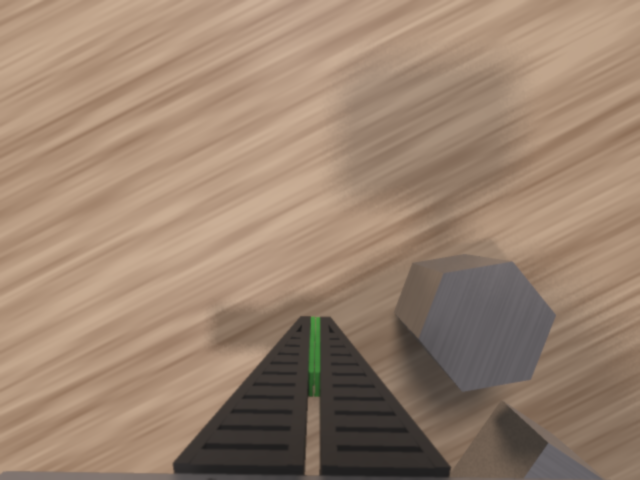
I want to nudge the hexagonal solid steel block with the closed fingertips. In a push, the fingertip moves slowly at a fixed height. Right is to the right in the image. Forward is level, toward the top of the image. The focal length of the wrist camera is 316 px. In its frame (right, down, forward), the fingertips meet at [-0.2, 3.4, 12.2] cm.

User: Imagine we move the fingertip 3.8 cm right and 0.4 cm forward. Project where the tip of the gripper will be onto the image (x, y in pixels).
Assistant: [413, 315]

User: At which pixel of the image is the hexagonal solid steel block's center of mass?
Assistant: [463, 313]

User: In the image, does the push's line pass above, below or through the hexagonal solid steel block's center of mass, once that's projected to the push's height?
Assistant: Through it

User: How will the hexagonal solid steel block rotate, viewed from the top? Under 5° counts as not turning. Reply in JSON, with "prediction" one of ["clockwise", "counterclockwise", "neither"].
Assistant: {"prediction": "neither"}

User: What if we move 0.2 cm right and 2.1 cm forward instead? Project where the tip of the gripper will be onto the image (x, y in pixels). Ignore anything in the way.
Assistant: [320, 272]

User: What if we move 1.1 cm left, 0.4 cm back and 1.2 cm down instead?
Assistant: [288, 326]
